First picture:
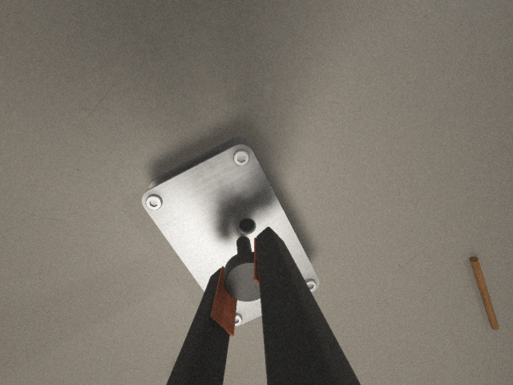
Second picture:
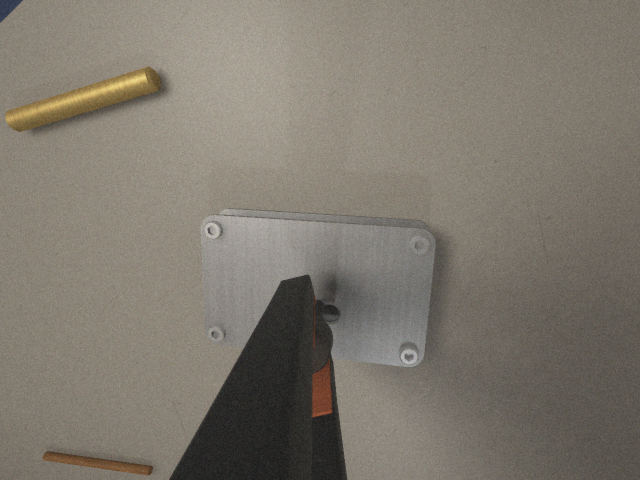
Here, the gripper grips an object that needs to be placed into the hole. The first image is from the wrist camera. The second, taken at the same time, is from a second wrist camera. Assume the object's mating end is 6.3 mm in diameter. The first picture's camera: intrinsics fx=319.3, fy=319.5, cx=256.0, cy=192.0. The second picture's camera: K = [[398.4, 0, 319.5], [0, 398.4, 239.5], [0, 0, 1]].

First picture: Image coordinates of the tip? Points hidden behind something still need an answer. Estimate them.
(243, 241)

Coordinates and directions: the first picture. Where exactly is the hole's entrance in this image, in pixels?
(246, 226)

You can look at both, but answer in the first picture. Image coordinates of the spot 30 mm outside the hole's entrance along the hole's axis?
(252, 263)

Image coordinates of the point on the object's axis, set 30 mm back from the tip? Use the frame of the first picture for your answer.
(248, 282)

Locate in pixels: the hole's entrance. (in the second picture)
(329, 314)

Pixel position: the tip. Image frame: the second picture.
(317, 306)

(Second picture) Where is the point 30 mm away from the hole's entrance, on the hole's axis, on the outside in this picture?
(315, 354)

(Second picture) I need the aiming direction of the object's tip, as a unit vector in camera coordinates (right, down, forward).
[0.16, -0.25, 0.95]

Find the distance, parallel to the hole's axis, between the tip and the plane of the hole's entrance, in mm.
4 mm

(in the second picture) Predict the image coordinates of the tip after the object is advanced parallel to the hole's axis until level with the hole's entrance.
(319, 302)

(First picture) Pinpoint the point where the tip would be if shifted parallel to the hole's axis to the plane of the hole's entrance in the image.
(242, 237)

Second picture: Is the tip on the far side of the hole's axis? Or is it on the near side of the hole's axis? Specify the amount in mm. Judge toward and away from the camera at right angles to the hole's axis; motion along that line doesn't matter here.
near side, 3 mm

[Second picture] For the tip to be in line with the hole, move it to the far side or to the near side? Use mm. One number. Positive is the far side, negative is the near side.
3

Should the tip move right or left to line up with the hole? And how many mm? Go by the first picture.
right, 3 mm

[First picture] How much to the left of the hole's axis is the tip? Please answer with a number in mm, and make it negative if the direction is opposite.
3
